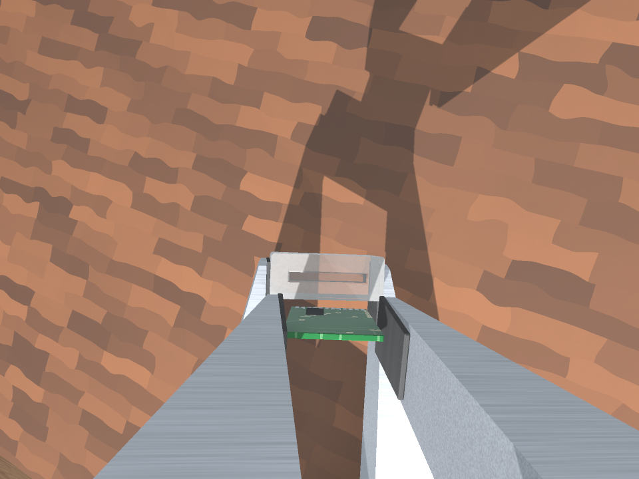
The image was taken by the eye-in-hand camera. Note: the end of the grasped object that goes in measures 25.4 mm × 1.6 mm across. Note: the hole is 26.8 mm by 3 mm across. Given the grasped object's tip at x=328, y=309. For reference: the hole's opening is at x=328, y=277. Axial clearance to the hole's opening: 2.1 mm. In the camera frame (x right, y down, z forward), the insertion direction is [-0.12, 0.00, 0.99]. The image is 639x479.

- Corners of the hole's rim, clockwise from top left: x=289, y=272, x=366, y=274, x=366, y=283, x=289, y=280

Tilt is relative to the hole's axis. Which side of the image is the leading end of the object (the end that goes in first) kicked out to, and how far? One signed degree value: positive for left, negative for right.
-6°
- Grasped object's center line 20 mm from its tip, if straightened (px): x=337, y=318
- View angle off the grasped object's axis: 8 degrees
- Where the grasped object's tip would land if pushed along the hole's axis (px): x=327, y=309
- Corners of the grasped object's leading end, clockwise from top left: x=291, y=306, x=366, y=308, x=366, y=313, x=291, y=310

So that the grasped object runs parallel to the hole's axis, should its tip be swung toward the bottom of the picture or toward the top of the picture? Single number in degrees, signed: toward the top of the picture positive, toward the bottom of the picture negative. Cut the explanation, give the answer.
-1

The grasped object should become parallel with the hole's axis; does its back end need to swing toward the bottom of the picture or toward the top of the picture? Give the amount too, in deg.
1 degree up

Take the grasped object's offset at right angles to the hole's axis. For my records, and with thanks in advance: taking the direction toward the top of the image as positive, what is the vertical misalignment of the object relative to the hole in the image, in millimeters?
-10.8 mm

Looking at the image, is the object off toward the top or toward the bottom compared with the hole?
It's off toward the bottom of the image.

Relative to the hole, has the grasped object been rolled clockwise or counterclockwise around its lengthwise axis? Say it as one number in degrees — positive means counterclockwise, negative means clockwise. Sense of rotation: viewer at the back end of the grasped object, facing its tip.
0
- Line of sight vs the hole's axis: 9 degrees
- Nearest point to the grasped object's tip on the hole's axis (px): x=329, y=277
